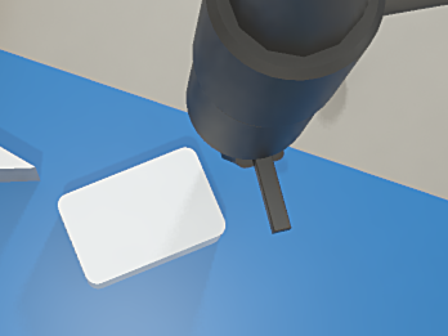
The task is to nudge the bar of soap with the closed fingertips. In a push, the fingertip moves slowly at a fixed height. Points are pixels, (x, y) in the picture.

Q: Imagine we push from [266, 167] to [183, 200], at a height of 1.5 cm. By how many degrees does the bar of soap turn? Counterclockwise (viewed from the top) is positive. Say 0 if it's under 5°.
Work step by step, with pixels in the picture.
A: In the picture, it goes mostly left.
The center of mass is at [141, 219].
The push's line passes through the center of mass.
Pushing left, through the center of mass, slides it with almost no turn.
Answer: 0
